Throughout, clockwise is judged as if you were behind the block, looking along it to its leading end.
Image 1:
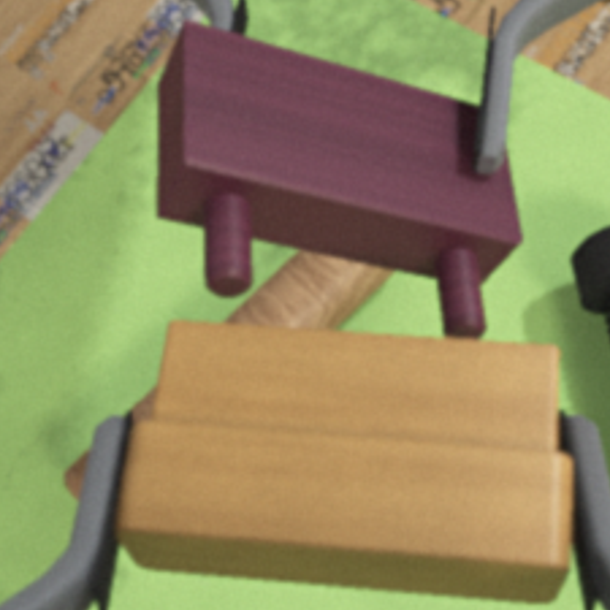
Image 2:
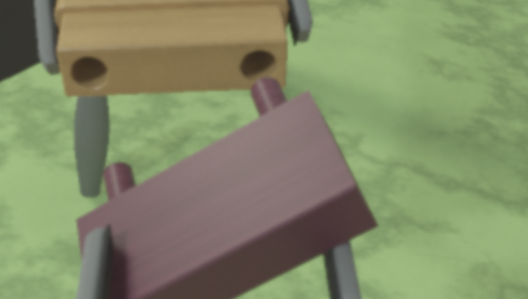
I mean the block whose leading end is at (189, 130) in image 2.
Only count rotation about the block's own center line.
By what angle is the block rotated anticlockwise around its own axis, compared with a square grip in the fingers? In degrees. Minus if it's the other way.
27
